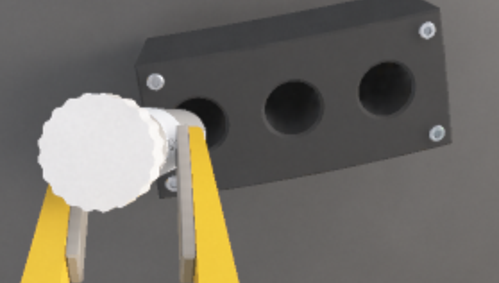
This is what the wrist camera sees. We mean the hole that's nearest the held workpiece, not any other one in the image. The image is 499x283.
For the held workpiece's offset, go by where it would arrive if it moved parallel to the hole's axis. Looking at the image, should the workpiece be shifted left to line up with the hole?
No
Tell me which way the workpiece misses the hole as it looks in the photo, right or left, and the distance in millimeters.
Left, 5 millimeters
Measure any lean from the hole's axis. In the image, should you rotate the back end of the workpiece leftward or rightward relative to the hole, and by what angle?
Rightward, 7.7°
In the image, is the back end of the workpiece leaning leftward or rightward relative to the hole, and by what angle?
Leftward, 7.7°
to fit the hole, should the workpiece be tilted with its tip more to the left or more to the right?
left
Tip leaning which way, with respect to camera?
Away from the camera.
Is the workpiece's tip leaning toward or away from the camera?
It's leaning away from the camera.
